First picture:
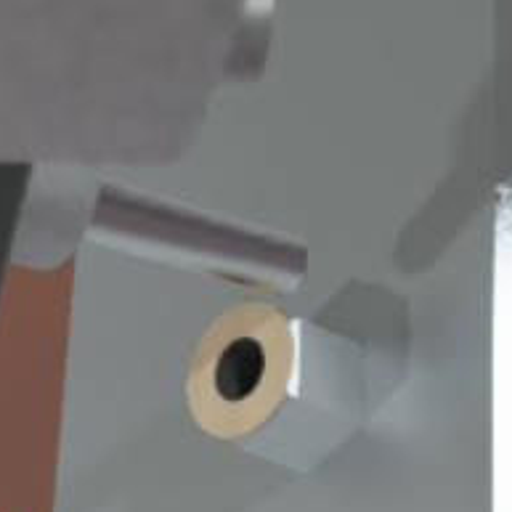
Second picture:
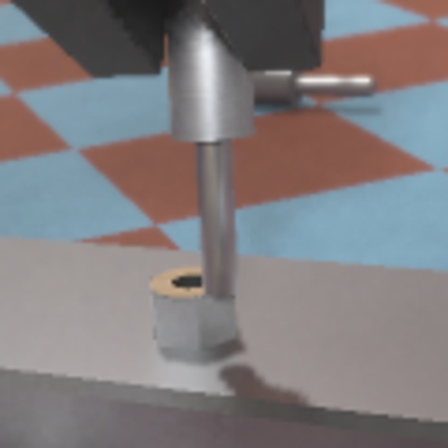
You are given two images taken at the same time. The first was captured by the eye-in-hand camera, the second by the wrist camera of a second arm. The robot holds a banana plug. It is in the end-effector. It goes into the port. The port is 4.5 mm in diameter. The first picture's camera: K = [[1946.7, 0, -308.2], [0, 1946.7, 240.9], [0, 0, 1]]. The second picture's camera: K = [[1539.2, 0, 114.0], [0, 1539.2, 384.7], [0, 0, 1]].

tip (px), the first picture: [295, 268]
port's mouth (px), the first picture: [239, 369]
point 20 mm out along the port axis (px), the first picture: [5, 275]
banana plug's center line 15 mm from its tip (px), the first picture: [99, 211]
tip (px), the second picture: [221, 298]
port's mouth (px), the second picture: [191, 281]
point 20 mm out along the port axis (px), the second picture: [176, 111]
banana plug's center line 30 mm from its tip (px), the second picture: [207, 21]
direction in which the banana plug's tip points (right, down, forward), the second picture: [0.07, 0.96, 0.28]
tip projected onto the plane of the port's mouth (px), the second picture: [221, 301]
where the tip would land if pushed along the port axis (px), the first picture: [299, 270]
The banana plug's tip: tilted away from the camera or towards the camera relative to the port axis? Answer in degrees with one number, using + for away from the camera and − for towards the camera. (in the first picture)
-6
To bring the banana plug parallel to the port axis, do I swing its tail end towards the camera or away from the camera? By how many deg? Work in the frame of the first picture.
towards, 6°
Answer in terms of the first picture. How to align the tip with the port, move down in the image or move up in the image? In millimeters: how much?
down, 7.5 mm
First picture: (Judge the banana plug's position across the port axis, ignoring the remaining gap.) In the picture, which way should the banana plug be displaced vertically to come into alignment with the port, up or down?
Down
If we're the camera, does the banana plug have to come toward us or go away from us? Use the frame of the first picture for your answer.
away from us
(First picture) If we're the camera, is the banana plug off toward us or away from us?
toward us
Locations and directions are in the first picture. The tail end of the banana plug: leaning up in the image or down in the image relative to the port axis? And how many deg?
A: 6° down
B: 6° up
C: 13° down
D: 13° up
A
